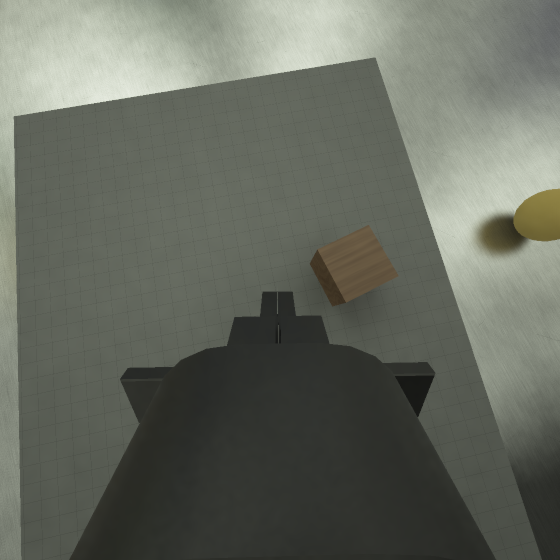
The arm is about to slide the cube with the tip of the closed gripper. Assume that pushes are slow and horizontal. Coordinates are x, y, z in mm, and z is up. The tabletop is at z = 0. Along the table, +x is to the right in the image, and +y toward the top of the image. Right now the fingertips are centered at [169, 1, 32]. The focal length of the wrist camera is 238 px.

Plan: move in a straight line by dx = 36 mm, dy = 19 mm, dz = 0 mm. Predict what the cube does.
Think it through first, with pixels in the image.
The push goes from [277, 303] to [336, 272].
In the image, it goes mostly right.
The center of mass is at [348, 269]. Projected to the push's height, it's at [355, 264].
The push's line passes through the center of mass.
Pushing right, through the center of mass, slides it with almost no turn.
Answer: It slides along with almost no turn.

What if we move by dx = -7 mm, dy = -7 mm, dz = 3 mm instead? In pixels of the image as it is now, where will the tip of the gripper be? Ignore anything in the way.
[265, 314]

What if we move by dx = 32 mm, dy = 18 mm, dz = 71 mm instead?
[375, 231]

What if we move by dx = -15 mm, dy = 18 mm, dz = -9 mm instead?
[254, 276]

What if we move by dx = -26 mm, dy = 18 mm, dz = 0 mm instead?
[235, 273]
